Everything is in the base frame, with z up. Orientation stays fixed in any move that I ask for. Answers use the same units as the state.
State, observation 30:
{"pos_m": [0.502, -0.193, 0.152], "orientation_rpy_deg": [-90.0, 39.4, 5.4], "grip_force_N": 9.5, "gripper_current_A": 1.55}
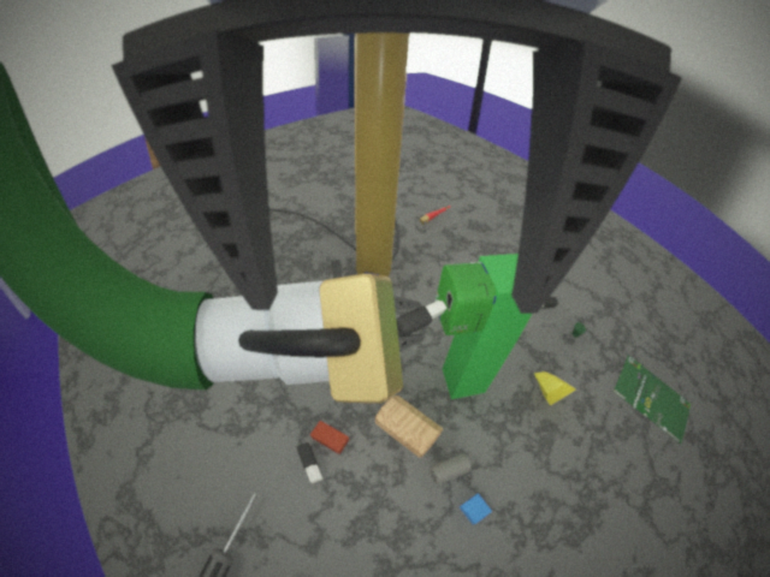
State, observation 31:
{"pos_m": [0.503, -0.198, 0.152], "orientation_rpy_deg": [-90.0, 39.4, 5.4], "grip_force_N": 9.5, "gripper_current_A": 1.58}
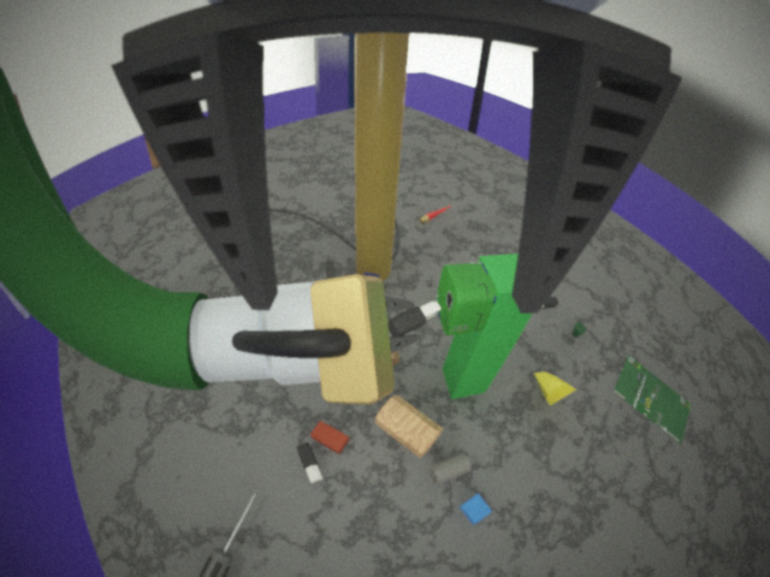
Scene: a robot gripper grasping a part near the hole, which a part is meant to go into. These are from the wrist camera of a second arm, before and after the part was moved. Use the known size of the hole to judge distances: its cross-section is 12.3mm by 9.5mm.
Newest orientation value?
[-90.0, 39.4, 5.4]
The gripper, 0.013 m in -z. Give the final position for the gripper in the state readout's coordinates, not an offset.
[0.503, -0.198, 0.139]
